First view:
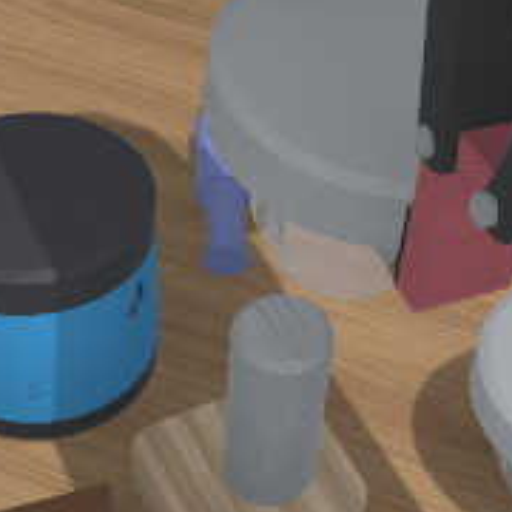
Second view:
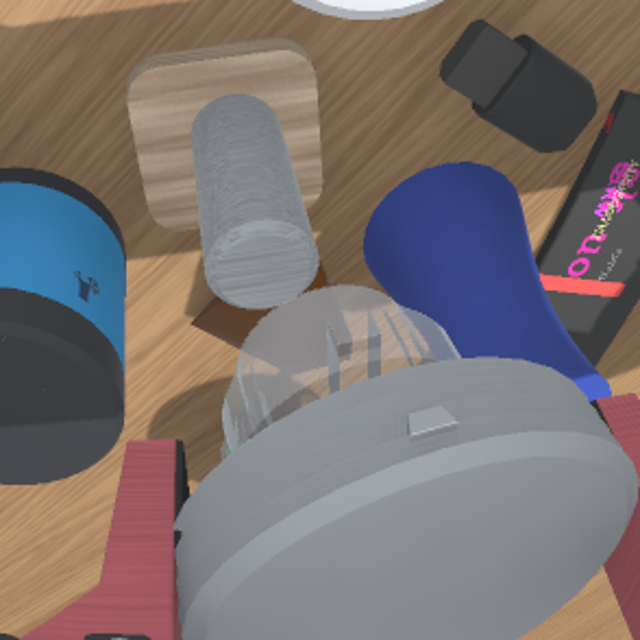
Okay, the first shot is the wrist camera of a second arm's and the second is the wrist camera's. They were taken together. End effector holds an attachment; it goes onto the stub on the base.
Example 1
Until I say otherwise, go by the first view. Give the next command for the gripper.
Tilt the attachment's back end 5° left and 3° away from the camera, pivoting on its leading end. Shift the attachment 8.6 mm left and 2.0 mm away from the camera. Then push it straight on.
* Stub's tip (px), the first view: (283,327)
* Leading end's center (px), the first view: (338,242)
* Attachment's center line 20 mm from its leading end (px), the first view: (358,170)
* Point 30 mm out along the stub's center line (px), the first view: (294,225)
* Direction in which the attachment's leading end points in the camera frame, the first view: [-0.21, 0.64, 0.74]
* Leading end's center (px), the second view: (324,355)
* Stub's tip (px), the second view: (263,273)
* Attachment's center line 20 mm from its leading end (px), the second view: (364,449)
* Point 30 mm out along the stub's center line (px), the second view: (287,391)
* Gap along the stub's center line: 29.0 mm
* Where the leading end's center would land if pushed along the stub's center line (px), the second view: (295,242)
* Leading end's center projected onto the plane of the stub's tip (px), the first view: (324,339)
